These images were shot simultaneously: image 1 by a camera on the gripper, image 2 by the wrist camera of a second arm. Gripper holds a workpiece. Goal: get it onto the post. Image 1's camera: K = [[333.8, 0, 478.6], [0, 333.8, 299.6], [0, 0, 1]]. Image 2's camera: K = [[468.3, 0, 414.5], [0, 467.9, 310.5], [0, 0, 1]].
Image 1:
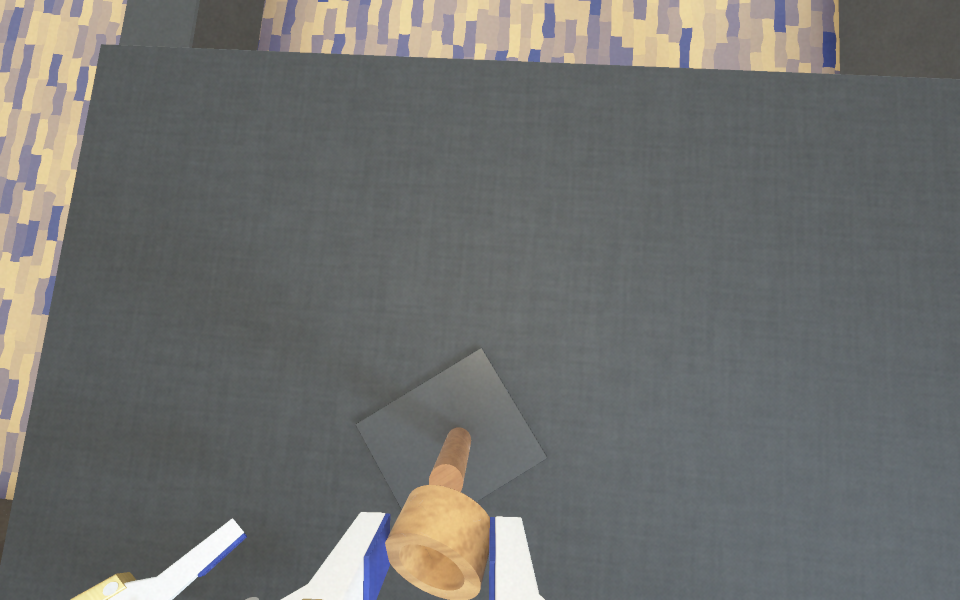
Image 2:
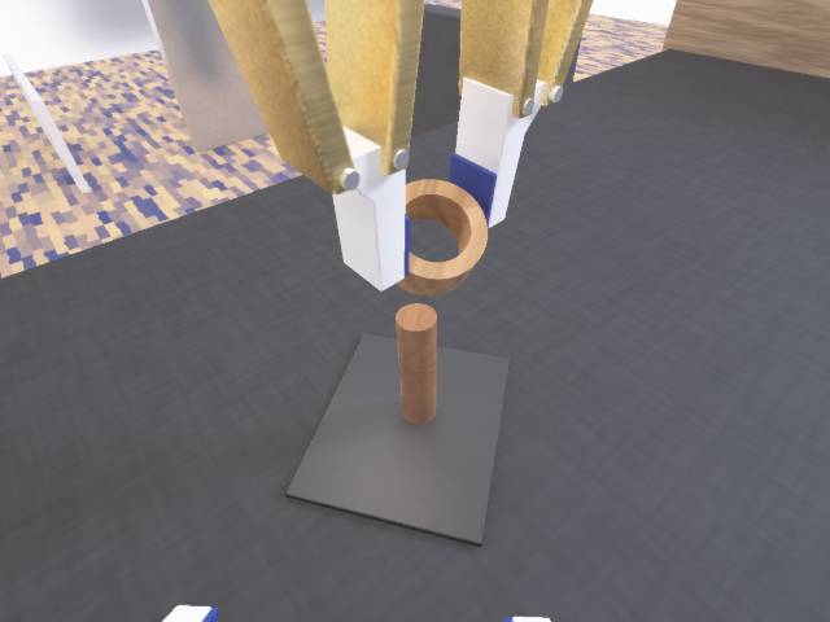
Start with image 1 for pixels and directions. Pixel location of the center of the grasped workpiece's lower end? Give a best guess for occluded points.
x=449, y=517

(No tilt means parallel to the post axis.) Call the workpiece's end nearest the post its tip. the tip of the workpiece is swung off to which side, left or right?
right

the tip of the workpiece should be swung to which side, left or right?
left

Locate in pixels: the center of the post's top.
x=445, y=482

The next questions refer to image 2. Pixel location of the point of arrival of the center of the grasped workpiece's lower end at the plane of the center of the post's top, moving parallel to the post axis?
x=426, y=310

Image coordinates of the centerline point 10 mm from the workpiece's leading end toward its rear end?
x=430, y=237

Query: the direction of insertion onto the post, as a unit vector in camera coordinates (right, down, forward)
[0.02, 0.75, 0.67]

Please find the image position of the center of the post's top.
x=416, y=316

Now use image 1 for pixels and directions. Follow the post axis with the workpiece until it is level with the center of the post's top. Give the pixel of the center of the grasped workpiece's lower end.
x=457, y=482

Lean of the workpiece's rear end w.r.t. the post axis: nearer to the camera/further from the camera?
further

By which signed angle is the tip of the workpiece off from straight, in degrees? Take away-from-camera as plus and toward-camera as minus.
-33°

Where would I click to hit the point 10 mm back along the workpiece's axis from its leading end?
x=439, y=544

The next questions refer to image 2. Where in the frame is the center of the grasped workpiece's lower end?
x=426, y=249

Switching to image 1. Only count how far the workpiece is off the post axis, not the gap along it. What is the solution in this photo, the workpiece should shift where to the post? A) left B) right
A

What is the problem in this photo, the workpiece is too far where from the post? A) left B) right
B

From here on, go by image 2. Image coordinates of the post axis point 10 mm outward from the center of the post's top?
x=415, y=297

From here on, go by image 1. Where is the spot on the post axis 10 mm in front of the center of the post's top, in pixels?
x=442, y=492

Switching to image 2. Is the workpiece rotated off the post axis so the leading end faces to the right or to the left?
left

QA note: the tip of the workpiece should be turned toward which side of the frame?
Right
